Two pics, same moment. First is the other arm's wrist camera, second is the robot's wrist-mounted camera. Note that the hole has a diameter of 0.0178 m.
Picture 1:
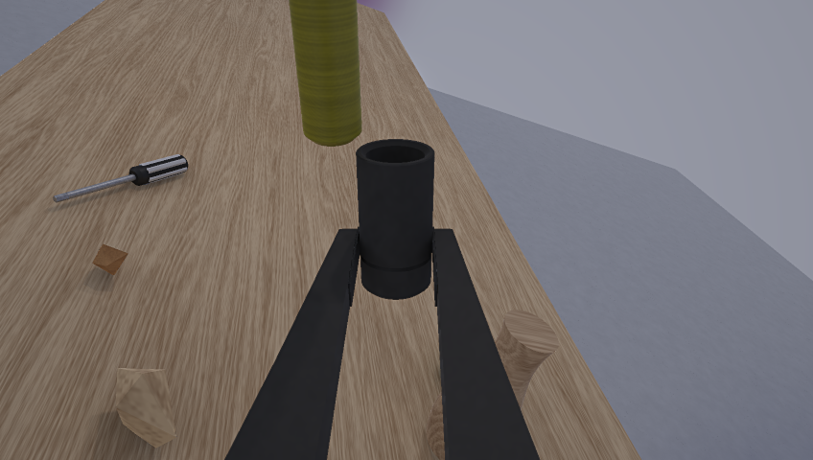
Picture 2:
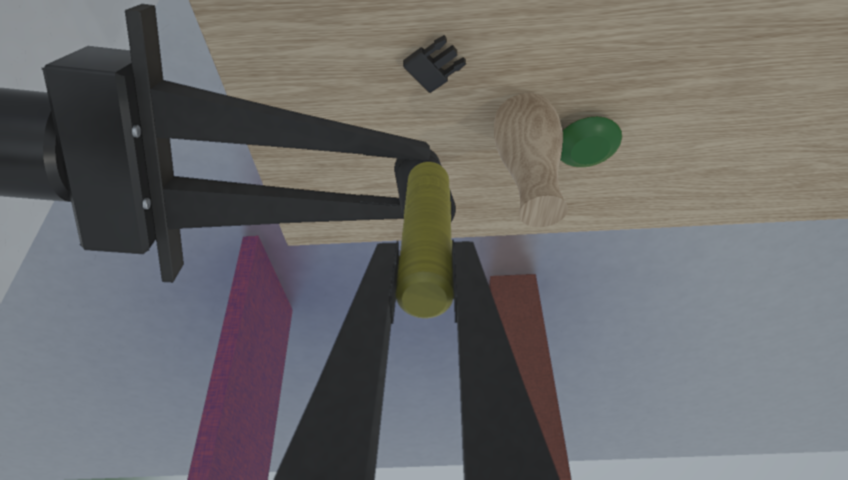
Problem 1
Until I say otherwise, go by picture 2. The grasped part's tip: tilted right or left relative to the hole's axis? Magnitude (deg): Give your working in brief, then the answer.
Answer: Tip at [428, 179]
50 mm back along its center line: [426, 243]
If it were straight, that would be at [448, 243]
The difference has a component of 21.0 px left
At about 3.02 px/mm, that's 21.0 / 3.02 = 7.0 mm
Its tail end leans asin(7.0 / 50) = 8° that way, so its tip points right
So: Right, 8 degrees

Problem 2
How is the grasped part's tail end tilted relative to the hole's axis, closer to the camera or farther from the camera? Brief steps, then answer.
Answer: Tip at [428, 179]
50 mm back along its center line: [426, 243]
If it were straight, that would be at [448, 243]
The difference has a component of 5.5 px closer to the camera
At about 2.53 px/mm, that's 5.5 / 2.53 = 2.2 mm
Its tail end leans asin(2.2 / 50) = 3° that way, so its tip points farther from the camera
So: Closer

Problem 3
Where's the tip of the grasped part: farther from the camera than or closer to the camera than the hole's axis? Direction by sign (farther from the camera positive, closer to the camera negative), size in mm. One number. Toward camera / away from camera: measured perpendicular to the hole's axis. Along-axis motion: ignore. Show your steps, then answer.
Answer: Picture 2: tip at [428, 179], hole at [429, 211]
Picture 1: tip at [333, 136], hole at [395, 150]
Let g be the gap along the axis, d the offset away from picture 2's camera, and s the offset to the right in picture 2
s ≈ 3.5 mm
In picture 2 it looks -12.8 mm out along the axis: 0.5 g + 0.87 d - 0.01 s = -12.8
In picture 1 it looks 4.2 mm out along the axis: 0.94 g + 0.11 d + 0.31 s = 4.2
Solving: g = 5.4 mm, d = -17.8 mm
So: -17.8
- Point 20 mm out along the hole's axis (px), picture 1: [394, 82]
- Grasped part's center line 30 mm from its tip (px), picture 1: [325, 29]
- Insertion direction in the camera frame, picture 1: [0.00, 0.89, 0.46]
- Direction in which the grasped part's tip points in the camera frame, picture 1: [-0.01, 0.81, 0.59]
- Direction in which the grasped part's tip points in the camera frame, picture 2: [0.02, -0.52, 0.85]
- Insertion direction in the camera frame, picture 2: [-0.12, -0.52, 0.84]
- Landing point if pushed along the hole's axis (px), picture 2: [427, 173]
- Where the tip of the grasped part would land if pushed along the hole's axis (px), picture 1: [334, 154]

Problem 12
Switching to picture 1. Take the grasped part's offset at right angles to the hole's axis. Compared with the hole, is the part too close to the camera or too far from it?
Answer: Too close

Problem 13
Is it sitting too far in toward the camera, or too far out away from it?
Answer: Too far in toward the camera

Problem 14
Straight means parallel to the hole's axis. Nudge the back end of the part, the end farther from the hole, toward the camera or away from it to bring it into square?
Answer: Away from it

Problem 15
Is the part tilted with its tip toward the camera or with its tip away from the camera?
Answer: It's tilted 8° with its tip away from the camera.
